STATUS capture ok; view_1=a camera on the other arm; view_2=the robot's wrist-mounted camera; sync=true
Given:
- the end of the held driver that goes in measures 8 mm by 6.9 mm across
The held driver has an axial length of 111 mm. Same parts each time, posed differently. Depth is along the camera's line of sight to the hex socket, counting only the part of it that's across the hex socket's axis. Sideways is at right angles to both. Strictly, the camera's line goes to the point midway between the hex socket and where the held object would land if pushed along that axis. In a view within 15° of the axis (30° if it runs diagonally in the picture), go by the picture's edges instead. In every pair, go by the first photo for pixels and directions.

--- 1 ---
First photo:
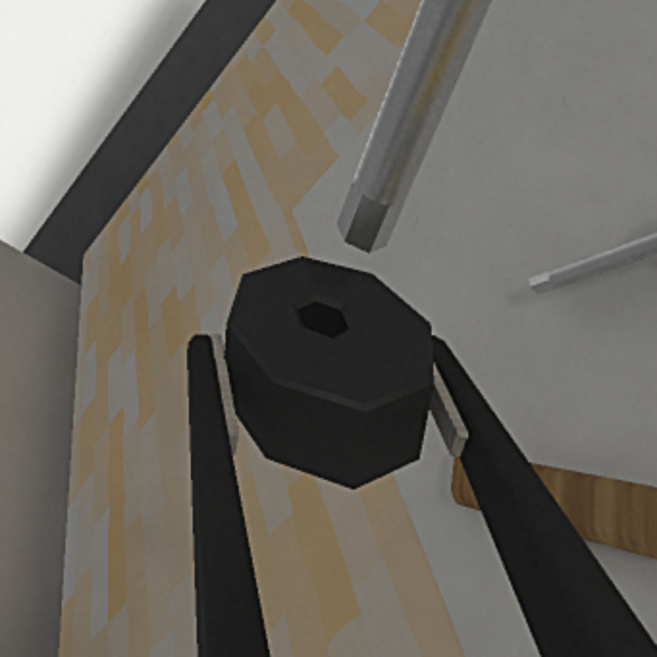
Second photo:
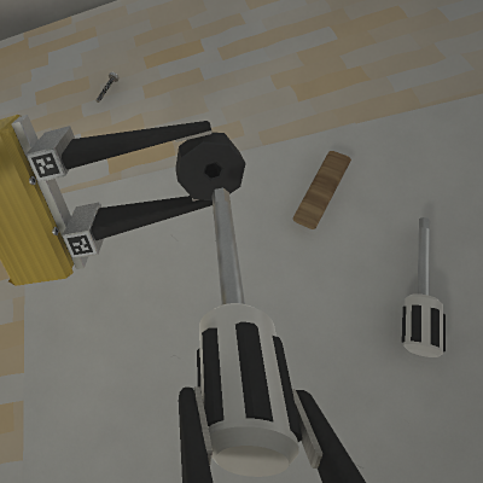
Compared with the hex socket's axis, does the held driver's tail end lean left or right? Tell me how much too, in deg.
11 degrees right

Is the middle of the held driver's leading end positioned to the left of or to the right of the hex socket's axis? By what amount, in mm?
4.0 mm right

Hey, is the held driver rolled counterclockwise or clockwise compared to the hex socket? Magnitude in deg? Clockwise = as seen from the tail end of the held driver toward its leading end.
1 degree counterclockwise

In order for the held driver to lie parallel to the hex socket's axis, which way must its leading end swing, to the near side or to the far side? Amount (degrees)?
3 degrees to the near side

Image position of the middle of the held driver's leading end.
(360, 236)

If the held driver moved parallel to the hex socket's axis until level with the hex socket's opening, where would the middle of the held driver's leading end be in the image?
(349, 315)

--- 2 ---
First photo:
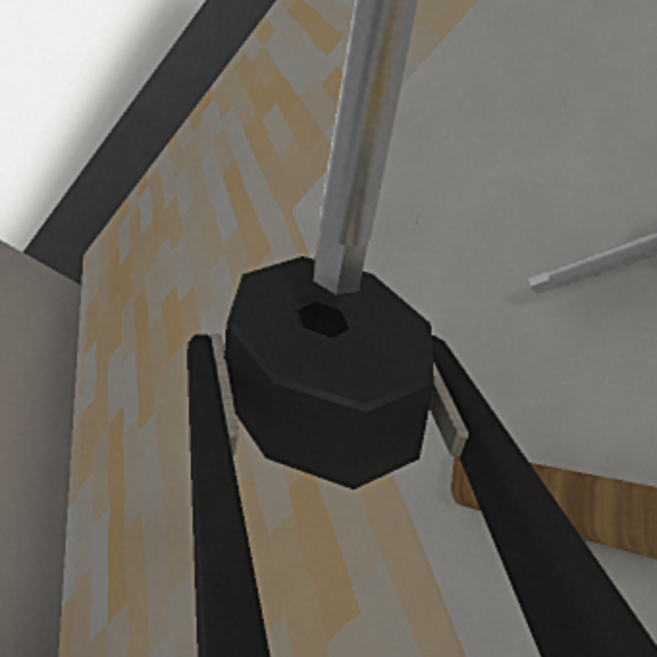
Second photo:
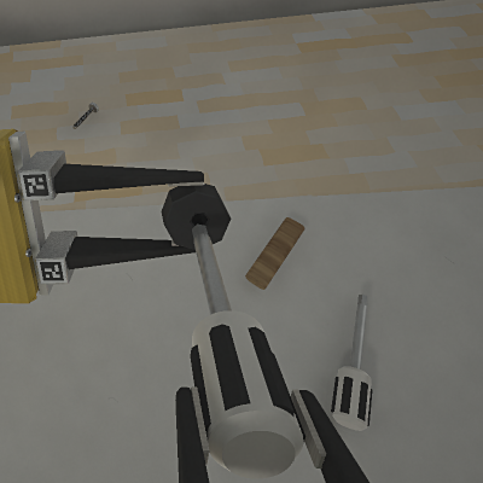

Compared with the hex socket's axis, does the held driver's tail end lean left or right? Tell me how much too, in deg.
2 degrees right

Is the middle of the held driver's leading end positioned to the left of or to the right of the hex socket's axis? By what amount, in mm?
1.1 mm right

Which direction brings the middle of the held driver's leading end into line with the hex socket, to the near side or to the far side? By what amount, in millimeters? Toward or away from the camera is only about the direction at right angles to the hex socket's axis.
1.4 mm to the far side

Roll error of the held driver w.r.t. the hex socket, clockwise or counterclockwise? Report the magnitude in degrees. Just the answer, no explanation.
17 degrees clockwise

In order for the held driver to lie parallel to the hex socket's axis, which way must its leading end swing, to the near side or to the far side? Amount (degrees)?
1 degree to the near side

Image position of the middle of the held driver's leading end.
(335, 279)

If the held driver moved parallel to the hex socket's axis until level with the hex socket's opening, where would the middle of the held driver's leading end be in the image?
(329, 322)

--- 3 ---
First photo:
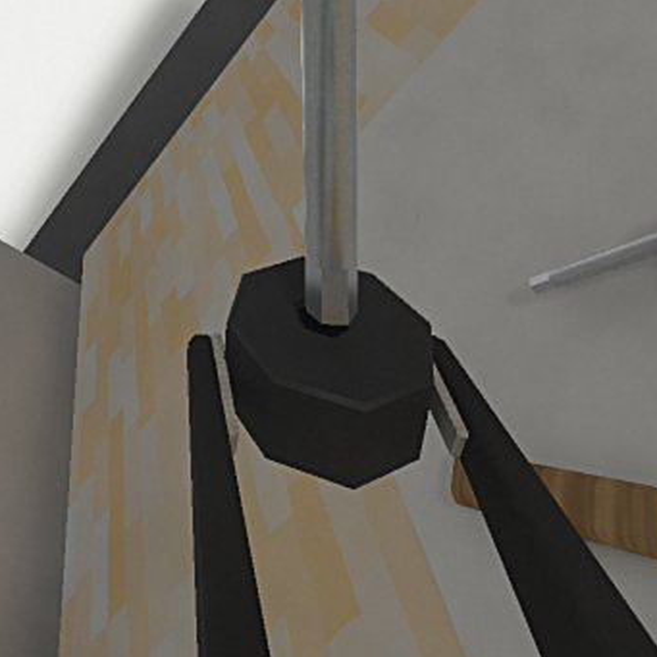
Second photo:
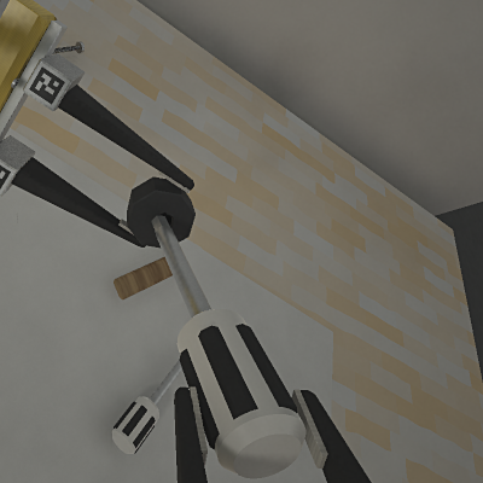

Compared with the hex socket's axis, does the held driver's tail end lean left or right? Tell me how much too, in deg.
7 degrees left

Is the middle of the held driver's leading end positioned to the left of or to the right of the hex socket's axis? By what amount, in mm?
1.2 mm right

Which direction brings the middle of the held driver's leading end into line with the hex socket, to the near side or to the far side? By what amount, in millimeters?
3.5 mm to the far side

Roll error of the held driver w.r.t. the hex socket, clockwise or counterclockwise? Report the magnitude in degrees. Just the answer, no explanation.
21 degrees counterclockwise

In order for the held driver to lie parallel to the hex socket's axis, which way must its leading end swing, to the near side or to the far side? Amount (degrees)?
7 degrees to the far side

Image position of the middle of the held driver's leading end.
(331, 314)

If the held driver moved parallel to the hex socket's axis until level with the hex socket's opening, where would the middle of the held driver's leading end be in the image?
(329, 331)
